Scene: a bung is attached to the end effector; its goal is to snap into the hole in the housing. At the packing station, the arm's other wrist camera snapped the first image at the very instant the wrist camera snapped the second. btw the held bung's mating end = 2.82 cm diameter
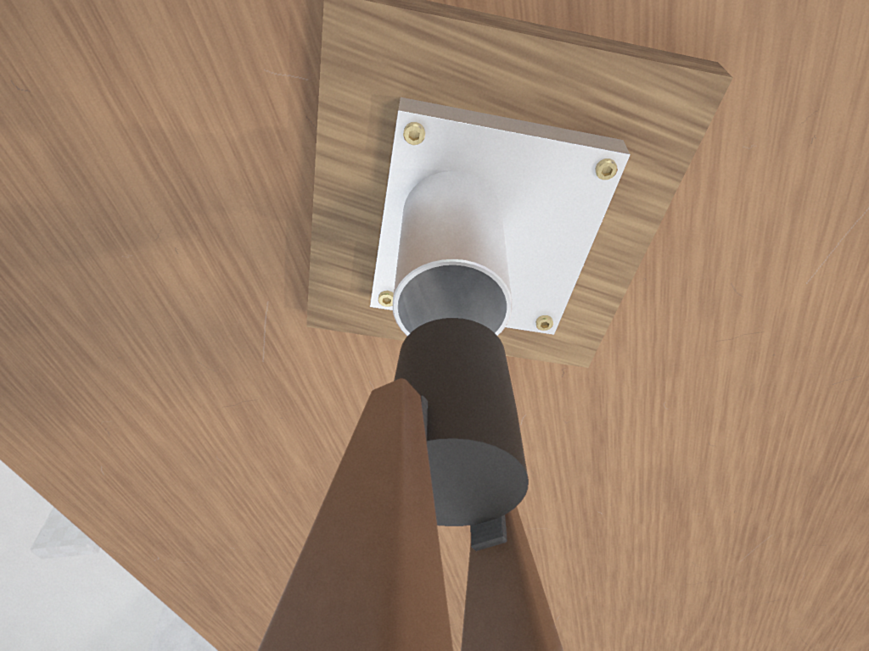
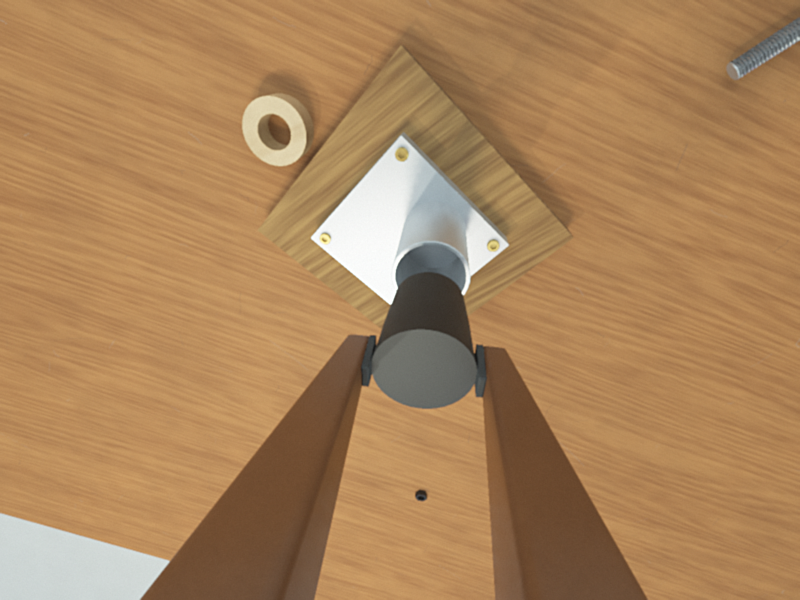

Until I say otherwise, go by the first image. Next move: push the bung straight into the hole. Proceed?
Yes. It's lined up and straight, so guide it straight in.
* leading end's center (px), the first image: (452, 357)
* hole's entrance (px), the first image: (452, 309)
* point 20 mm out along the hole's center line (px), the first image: (452, 363)
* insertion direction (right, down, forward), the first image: [0.01, -0.67, 0.74]
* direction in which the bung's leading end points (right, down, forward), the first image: [0.01, -0.67, 0.75]
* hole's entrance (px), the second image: (430, 277)
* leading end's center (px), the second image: (428, 303)
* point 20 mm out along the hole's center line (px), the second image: (427, 305)
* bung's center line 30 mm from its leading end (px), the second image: (424, 357)
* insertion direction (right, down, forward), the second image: [0.10, -0.53, 0.84]
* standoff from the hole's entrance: 18.5 mm
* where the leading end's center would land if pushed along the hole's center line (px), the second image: (430, 278)
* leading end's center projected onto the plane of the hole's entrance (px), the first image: (452, 308)
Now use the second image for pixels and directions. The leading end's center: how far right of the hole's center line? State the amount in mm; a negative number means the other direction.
0.2
